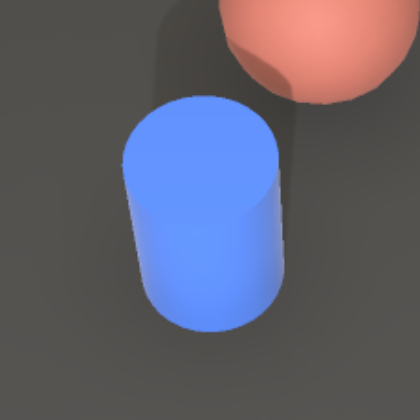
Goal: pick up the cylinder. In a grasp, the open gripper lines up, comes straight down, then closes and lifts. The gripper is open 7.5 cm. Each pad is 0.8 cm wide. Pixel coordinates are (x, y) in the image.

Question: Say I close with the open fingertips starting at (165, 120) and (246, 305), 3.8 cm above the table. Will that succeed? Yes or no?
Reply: Yes
